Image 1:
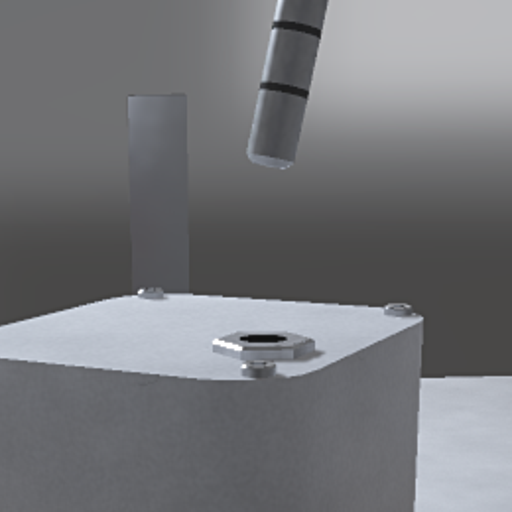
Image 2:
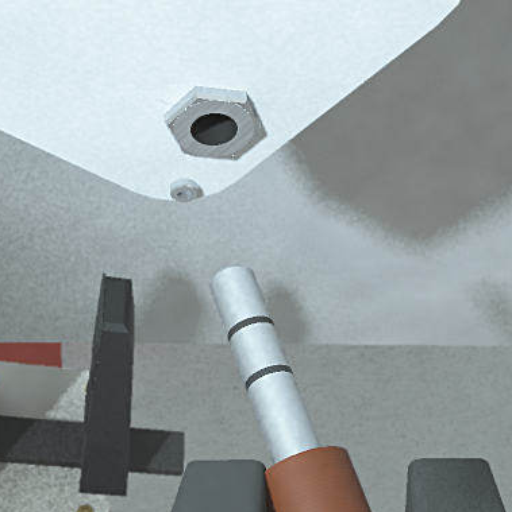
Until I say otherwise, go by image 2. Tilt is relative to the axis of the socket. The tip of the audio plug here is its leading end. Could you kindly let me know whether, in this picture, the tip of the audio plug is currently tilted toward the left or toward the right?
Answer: The tip is tilted toward the left.
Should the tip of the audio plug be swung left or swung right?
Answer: It should be swung right.
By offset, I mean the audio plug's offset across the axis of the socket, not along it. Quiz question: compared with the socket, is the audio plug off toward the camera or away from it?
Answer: Away from it
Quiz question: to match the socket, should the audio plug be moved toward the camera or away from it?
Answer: Toward it
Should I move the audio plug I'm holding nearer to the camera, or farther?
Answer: I should move it nearer.
